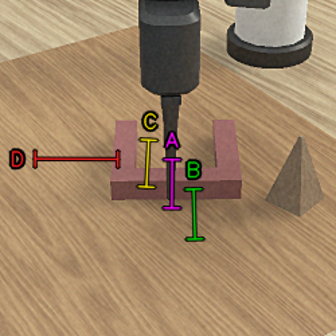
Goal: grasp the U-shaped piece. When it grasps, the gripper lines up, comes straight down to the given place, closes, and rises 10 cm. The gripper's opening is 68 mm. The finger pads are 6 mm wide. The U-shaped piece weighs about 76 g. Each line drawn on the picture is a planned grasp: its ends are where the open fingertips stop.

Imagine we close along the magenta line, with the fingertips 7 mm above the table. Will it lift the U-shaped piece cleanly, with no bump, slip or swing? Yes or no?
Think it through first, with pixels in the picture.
Open fingertips: [172, 159] and [171, 208]
Way in: clear.
The fingers overlap it by 11 mm from their tips.
Width at the pads: 17 mm
Once gripped, the pads press on it head-on.
Weight: about 76 g
Center of mass: [175, 164], 29 mm horizontally from the middle of where it's gripped
The pads can hold that.
Answer: Yes
